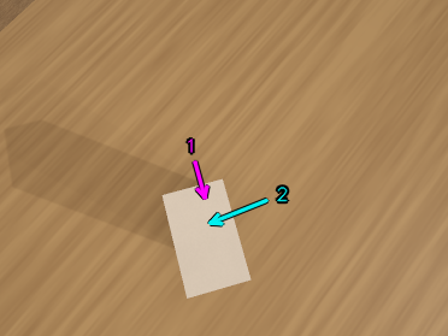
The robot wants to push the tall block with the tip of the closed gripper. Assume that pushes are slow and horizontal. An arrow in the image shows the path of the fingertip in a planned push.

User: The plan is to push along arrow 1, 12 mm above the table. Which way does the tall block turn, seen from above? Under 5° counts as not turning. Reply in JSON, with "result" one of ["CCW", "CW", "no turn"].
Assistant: {"result": "CW"}

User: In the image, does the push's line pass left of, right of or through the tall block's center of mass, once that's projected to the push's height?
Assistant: Right of it

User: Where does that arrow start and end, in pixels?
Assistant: From (195, 162) to (204, 197)
